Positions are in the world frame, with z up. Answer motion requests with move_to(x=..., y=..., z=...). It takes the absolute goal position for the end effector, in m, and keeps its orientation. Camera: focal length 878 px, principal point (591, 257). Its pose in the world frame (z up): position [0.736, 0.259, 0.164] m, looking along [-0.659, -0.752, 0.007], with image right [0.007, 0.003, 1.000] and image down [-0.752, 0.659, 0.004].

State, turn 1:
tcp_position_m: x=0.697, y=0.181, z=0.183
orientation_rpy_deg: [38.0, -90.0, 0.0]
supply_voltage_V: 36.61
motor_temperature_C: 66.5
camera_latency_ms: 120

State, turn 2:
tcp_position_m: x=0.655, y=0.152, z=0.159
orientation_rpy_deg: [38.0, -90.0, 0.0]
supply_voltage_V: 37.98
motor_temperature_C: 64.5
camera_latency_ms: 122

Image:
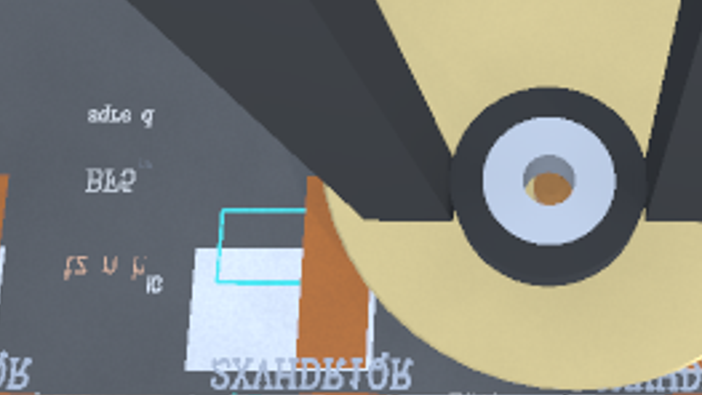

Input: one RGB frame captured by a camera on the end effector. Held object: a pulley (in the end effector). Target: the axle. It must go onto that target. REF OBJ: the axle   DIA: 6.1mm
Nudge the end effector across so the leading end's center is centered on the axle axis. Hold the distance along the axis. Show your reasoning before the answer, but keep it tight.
Now at x=0.655, y=0.152, z=0.159
Move by x=0.001, y=-0.002, z=0.000
x: 0.655 + 0.001 = 0.656
y: 0.152 - 0.002 = 0.150
z: 0.159 + 0.000 = 0.159
Final answer: move_to(x=0.656, y=0.150, z=0.159)
